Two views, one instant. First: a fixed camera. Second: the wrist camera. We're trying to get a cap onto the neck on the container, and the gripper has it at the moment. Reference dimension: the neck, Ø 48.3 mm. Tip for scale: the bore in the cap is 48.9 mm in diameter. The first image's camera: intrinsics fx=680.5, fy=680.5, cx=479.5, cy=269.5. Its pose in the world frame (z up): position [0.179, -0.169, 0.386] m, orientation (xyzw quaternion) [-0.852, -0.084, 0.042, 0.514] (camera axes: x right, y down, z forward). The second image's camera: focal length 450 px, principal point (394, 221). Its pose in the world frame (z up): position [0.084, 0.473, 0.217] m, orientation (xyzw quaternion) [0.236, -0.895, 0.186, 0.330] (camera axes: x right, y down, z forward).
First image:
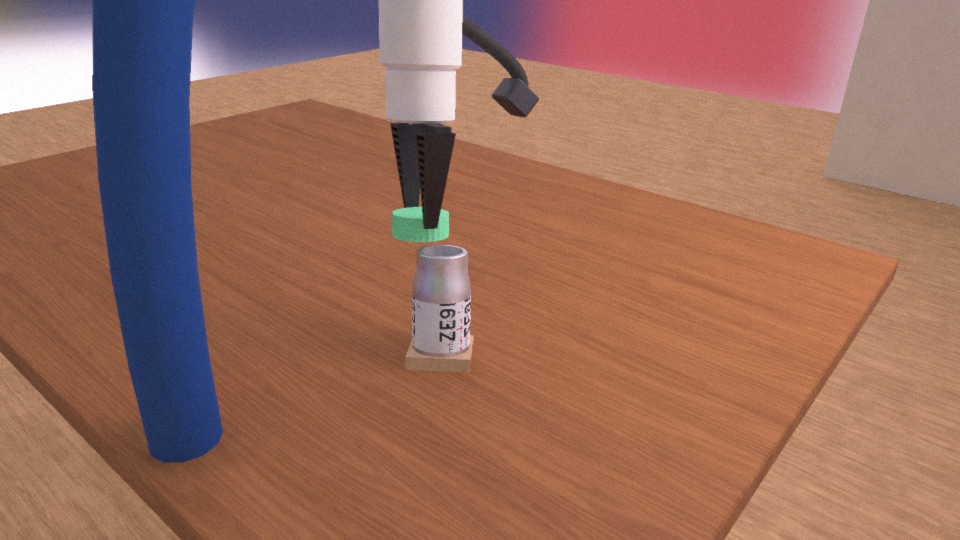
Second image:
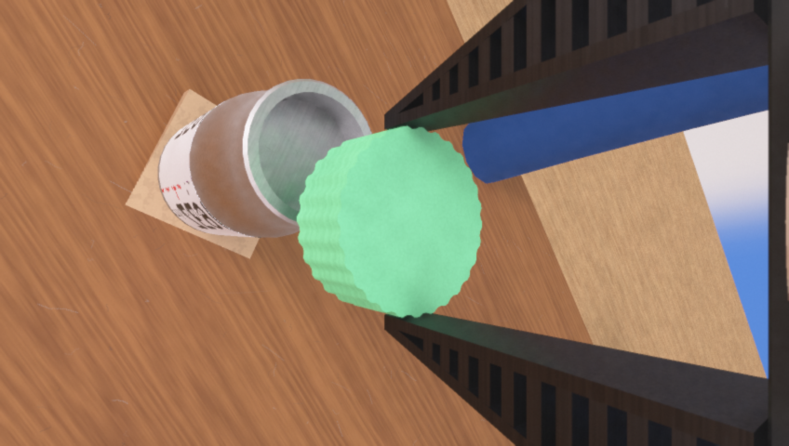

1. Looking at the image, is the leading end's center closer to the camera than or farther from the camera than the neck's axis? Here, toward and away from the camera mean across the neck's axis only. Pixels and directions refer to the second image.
Farther
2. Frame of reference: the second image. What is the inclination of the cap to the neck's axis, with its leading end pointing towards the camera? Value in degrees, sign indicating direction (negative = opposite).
0
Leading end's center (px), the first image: (420, 235)
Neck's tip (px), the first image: (442, 250)
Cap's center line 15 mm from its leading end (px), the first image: (420, 219)
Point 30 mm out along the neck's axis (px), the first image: (442, 219)
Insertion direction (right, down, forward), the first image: [-0.03, 0.96, 0.29]
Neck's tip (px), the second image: (317, 154)
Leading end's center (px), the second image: (373, 221)
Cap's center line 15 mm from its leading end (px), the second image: (403, 221)
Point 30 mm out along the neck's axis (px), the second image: (372, 141)
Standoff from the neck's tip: 11.2 mm
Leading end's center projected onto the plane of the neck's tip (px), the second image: (354, 221)
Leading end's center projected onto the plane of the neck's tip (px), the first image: (420, 246)
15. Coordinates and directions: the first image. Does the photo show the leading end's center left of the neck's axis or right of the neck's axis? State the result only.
Left
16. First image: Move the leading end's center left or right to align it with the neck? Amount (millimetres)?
20.4 mm right
